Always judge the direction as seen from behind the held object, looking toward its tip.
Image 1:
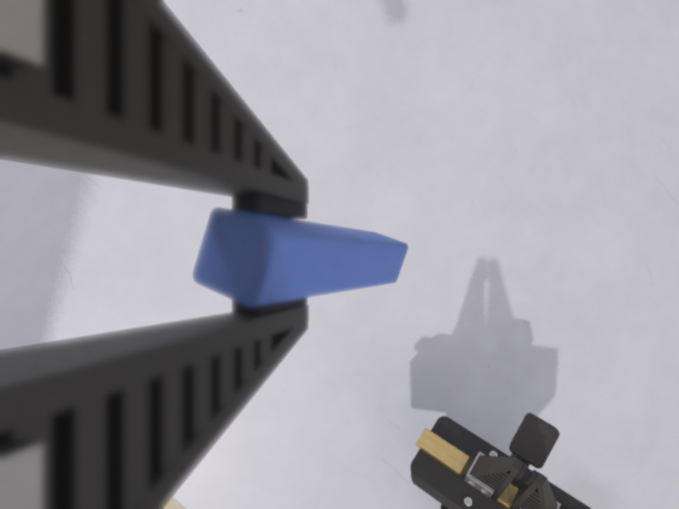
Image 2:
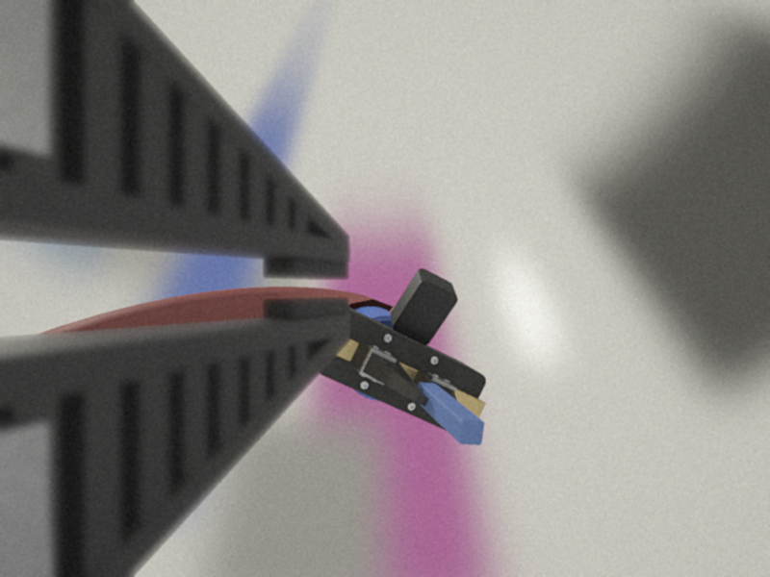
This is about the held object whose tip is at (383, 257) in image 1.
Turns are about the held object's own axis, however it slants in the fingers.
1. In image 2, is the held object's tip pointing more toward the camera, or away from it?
toward

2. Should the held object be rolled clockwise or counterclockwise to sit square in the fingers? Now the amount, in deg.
counterclockwise, 19.5 deg

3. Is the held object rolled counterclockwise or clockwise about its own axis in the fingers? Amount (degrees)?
clockwise, 19.5 deg
